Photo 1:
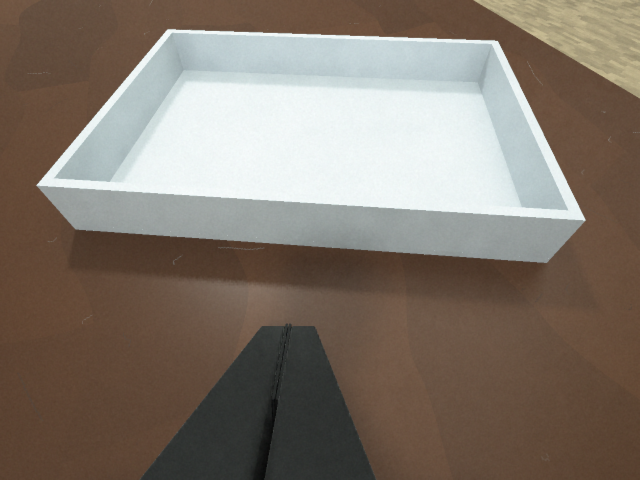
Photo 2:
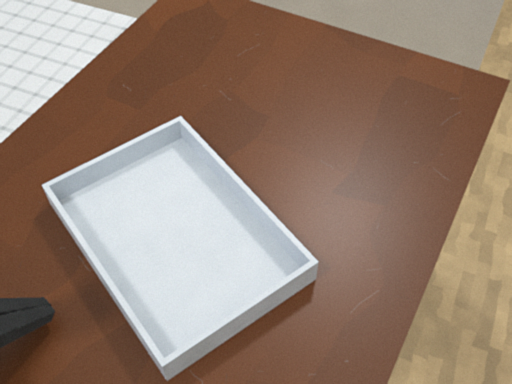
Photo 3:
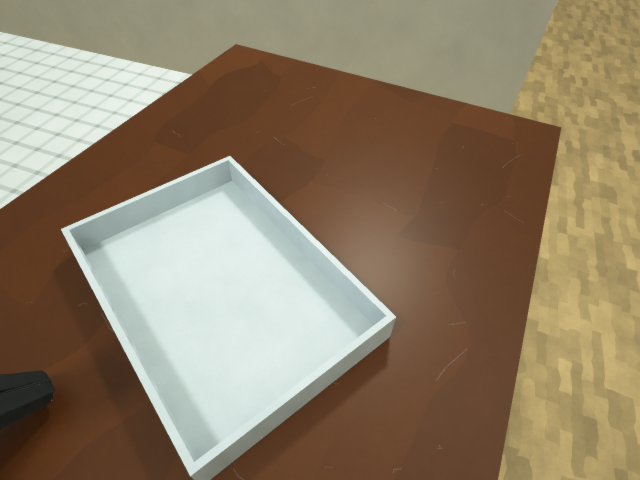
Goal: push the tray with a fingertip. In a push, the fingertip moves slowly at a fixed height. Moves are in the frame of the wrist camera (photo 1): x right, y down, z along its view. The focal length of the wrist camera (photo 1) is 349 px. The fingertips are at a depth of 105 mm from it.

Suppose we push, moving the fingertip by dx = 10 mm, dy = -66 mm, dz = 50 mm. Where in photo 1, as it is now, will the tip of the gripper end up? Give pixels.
(321, 158)

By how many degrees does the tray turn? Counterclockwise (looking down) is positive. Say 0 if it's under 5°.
0

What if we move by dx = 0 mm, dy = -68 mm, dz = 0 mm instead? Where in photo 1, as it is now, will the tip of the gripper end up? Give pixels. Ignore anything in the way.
(288, 111)

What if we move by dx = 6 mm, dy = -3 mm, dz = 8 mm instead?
(308, 321)
